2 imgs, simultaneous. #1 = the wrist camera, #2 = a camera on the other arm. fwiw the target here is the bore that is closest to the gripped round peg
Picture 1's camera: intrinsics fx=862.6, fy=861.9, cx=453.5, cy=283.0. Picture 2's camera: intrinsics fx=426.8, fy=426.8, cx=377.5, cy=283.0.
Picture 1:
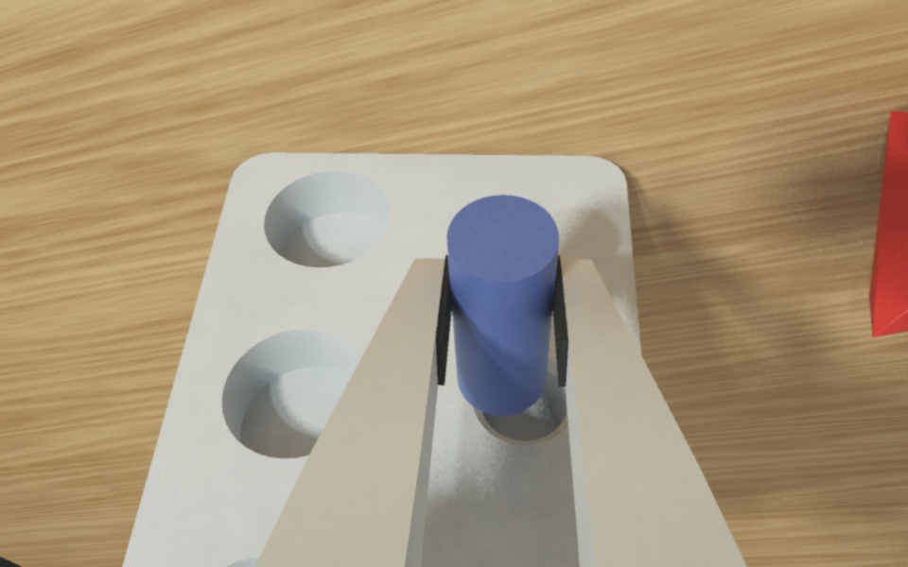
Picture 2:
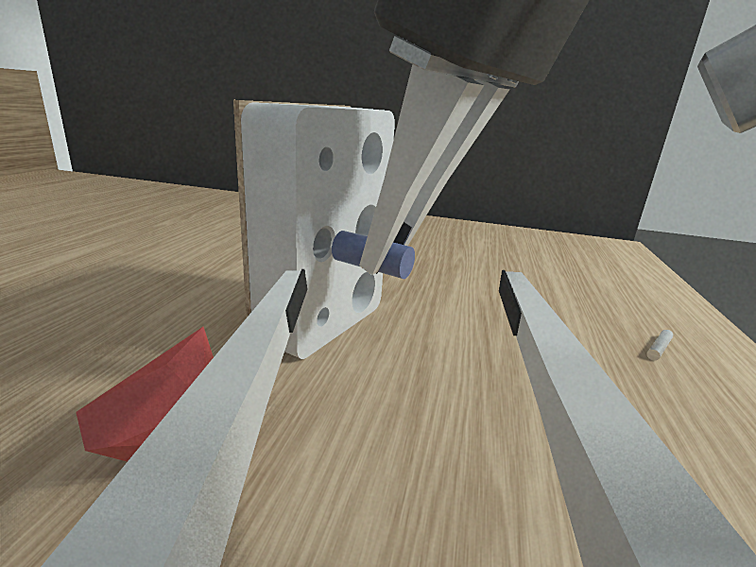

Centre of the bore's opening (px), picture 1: (524, 397)
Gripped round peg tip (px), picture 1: (501, 375)
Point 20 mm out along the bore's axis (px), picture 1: (526, 353)
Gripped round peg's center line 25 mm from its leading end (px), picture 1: (502, 314)
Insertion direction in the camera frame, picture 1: [0.04, 0.59, 0.81]
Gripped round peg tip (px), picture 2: (340, 245)
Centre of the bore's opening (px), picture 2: (324, 244)
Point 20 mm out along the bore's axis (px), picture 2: (349, 250)
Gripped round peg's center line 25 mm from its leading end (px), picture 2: (372, 253)
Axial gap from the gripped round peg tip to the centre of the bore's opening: 9.3 mm
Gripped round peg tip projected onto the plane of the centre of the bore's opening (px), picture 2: (329, 242)
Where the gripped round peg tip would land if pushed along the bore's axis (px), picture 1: (501, 395)
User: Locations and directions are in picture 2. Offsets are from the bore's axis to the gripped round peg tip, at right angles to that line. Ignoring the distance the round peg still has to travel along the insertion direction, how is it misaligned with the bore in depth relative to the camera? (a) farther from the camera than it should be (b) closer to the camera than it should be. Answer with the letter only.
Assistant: a
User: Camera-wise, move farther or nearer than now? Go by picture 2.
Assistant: Nearer
